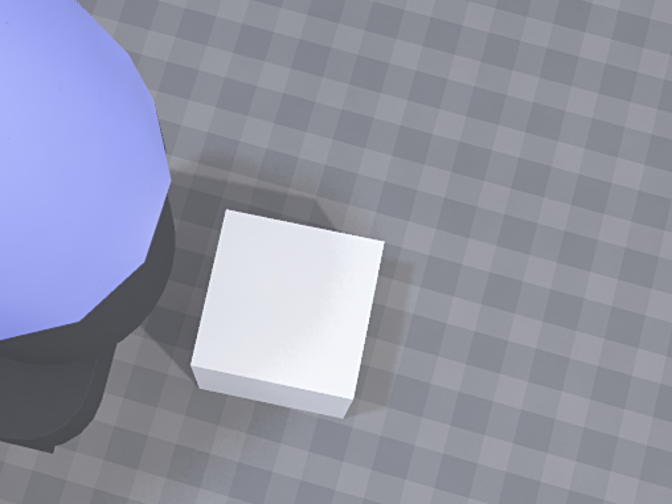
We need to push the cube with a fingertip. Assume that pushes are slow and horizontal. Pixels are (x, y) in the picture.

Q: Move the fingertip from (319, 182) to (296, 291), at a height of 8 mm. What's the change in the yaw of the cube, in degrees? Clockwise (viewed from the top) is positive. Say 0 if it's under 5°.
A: 0
